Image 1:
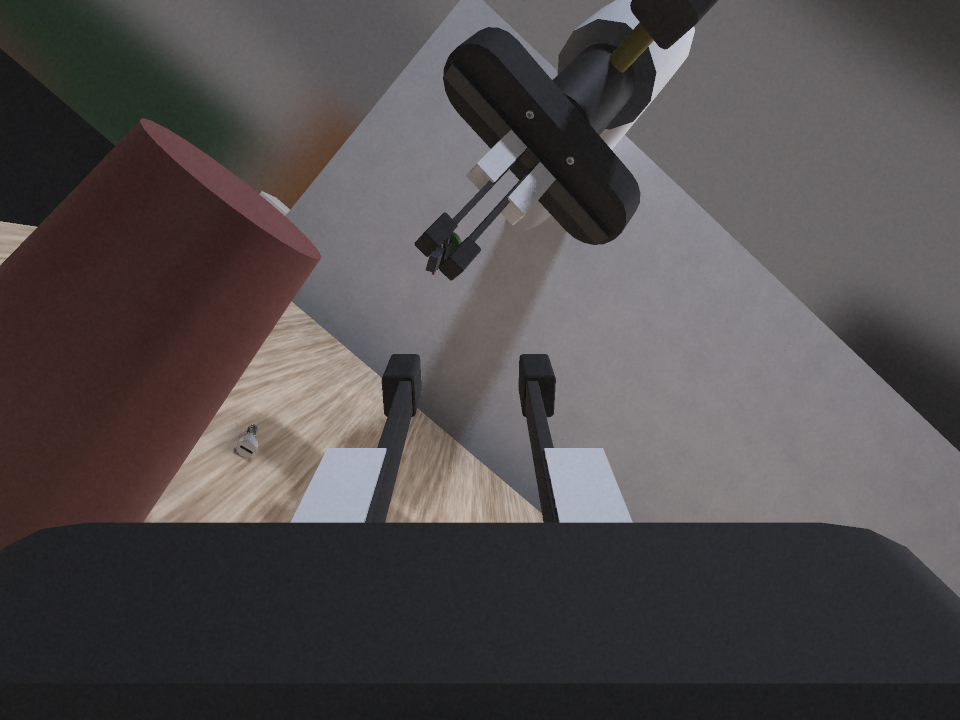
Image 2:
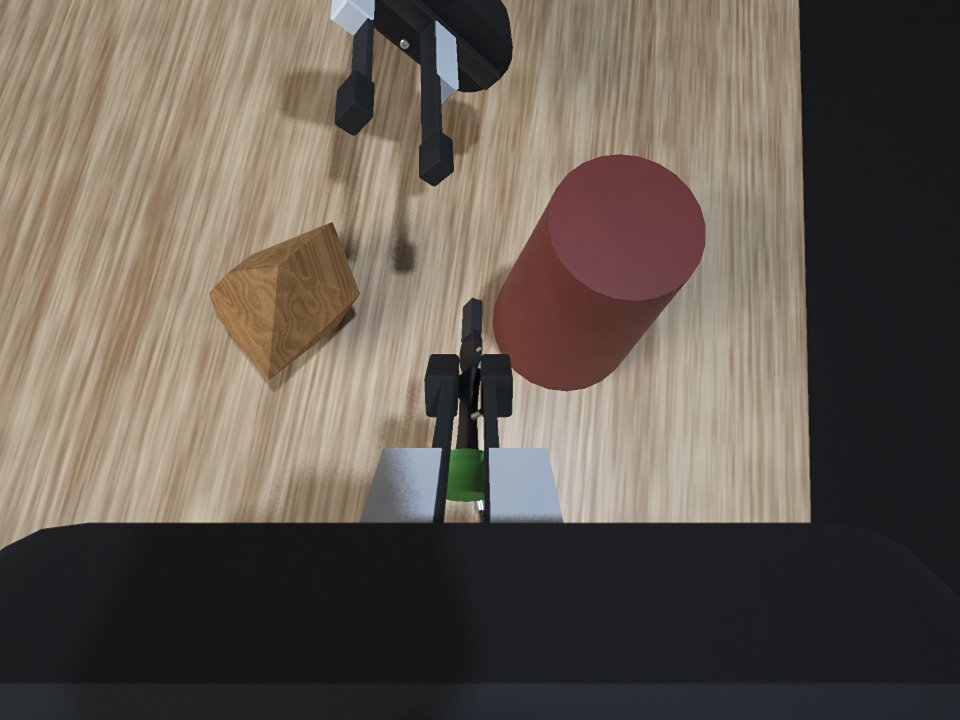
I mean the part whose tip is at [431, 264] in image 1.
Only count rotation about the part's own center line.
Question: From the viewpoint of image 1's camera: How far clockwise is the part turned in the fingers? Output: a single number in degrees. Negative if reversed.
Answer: -28

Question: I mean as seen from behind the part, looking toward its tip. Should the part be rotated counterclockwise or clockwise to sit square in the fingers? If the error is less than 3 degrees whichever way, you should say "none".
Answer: counterclockwise

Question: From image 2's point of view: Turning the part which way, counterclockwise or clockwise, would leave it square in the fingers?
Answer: counterclockwise
